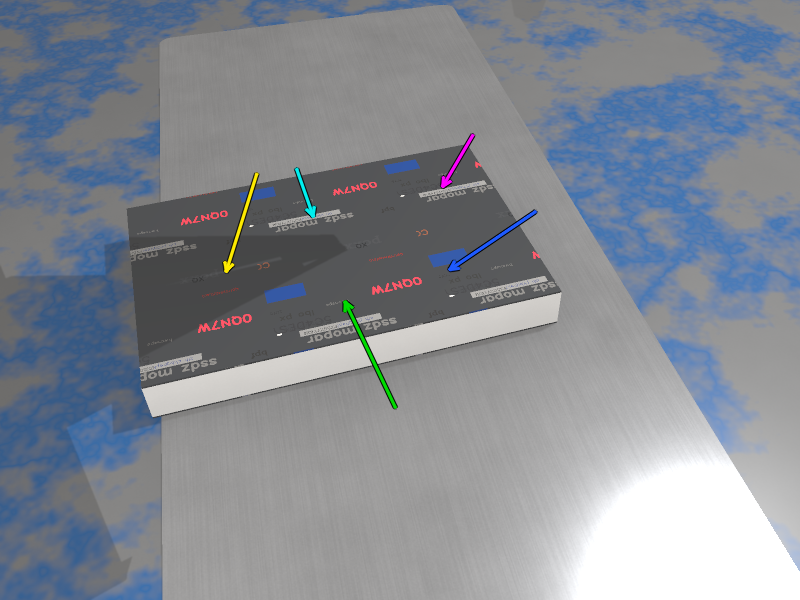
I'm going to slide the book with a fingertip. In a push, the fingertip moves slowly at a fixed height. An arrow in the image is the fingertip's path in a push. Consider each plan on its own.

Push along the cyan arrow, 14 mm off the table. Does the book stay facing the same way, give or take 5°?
Yes.

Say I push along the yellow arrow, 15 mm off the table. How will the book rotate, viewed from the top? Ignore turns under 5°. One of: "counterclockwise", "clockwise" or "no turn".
counterclockwise
